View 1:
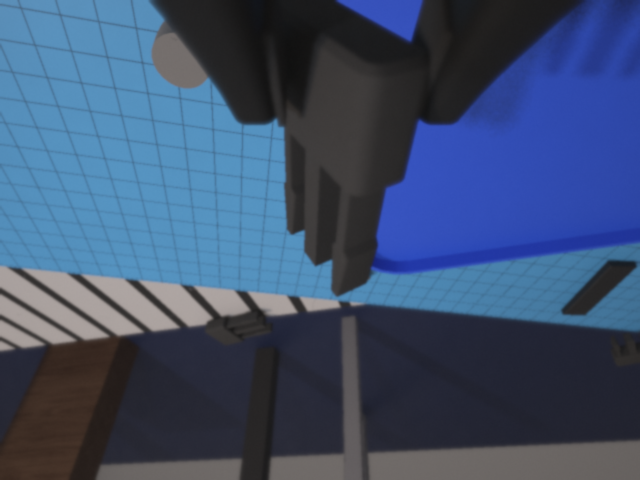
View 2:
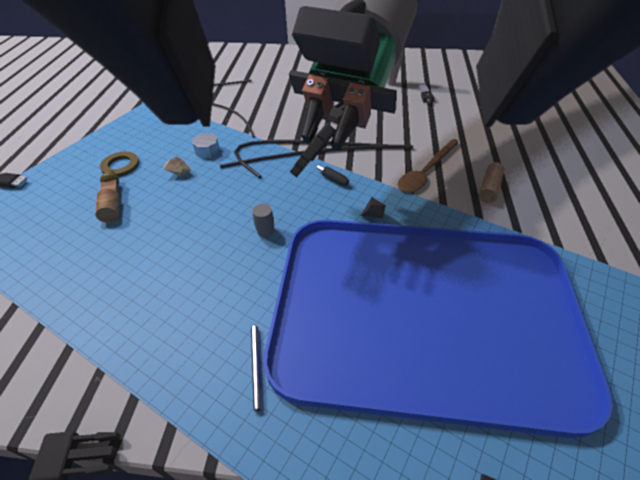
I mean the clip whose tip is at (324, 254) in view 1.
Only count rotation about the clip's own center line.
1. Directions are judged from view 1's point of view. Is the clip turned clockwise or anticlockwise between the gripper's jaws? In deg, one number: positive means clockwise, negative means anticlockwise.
-30

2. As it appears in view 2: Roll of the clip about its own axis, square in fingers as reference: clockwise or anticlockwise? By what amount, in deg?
30° clockwise
